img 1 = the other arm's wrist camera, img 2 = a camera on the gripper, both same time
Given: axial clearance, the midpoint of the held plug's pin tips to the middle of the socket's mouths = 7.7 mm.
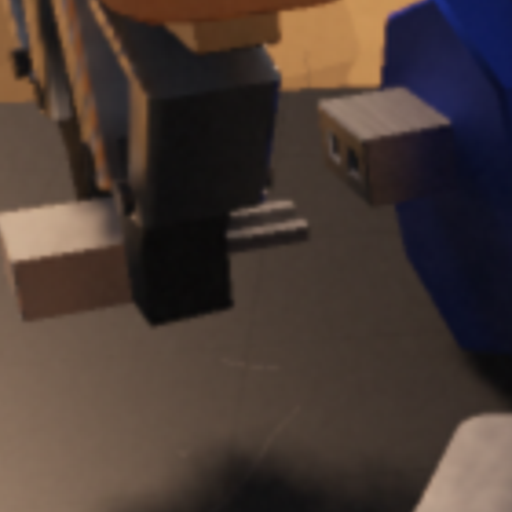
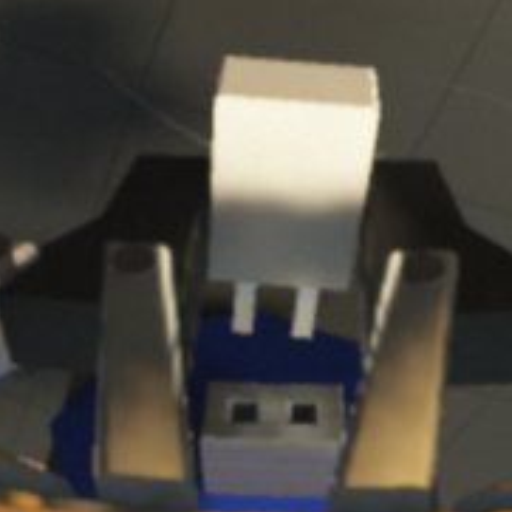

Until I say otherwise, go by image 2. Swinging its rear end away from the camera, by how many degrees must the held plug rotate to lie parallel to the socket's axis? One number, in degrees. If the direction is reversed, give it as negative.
+1

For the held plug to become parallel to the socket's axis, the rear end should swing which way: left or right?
Left

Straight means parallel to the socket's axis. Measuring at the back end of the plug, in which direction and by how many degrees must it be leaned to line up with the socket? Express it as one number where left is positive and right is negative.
+4°

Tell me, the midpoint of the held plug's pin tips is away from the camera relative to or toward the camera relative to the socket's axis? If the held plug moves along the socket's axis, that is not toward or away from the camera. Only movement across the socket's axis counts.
Away

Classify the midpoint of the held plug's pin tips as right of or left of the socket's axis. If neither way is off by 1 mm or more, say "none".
none
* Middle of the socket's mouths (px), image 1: (343, 154)
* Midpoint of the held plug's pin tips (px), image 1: (299, 220)
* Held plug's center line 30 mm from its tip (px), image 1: (82, 255)
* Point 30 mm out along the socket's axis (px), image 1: (132, 194)
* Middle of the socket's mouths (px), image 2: (273, 411)
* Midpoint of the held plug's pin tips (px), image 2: (272, 328)
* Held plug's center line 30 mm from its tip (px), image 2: (291, 151)
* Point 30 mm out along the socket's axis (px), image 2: (273, 248)
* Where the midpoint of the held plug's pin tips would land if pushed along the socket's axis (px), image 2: (272, 364)
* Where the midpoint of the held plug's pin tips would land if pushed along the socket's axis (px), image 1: (349, 209)

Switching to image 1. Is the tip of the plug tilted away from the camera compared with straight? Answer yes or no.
no

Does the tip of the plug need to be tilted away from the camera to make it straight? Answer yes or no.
yes
